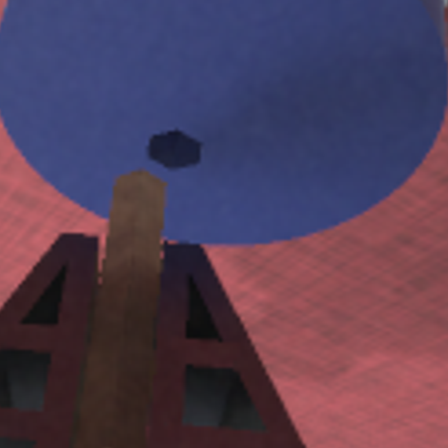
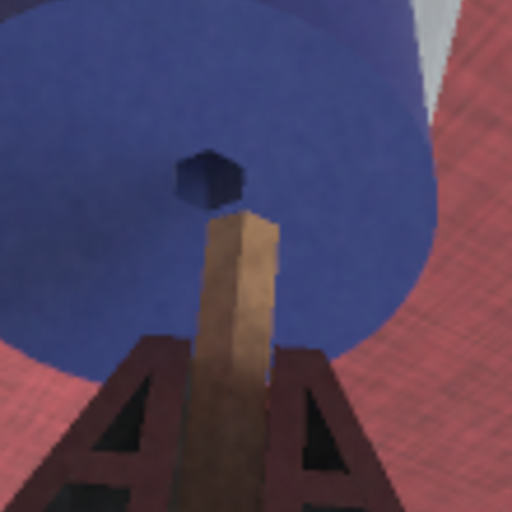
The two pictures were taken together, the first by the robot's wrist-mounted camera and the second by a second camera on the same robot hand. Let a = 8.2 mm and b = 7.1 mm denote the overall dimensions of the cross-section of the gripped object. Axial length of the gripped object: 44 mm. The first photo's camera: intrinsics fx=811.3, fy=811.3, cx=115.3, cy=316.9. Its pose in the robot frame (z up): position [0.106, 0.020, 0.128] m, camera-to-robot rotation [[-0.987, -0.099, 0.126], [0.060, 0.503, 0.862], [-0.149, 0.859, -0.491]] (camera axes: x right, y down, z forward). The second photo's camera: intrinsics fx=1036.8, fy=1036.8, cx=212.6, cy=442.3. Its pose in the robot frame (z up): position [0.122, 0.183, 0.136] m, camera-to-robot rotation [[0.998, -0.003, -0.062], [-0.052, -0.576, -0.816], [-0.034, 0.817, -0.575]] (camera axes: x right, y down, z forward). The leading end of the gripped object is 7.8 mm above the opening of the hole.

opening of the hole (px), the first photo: (174, 150)
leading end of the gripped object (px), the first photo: (140, 190)
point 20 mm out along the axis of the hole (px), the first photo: (157, 266)
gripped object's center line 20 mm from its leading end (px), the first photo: (127, 297)
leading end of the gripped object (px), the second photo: (243, 233)
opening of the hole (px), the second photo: (208, 181)
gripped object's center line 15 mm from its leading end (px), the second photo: (231, 362)
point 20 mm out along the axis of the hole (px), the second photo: (200, 322)
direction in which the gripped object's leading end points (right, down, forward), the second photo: [0.09, -0.91, 0.40]
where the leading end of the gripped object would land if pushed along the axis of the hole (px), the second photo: (244, 181)
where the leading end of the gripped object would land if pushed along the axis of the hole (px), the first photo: (147, 148)

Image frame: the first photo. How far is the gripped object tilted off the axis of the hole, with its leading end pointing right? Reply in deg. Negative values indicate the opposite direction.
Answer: -2

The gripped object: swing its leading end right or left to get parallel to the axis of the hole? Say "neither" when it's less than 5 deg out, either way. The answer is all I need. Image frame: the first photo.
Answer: neither

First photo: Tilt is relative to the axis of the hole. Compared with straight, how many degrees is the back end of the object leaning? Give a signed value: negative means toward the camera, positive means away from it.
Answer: -11°

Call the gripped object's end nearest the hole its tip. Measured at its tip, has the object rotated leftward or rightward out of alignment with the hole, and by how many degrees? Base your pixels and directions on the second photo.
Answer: Rightward, 3°

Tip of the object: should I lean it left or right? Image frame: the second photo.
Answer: Left.
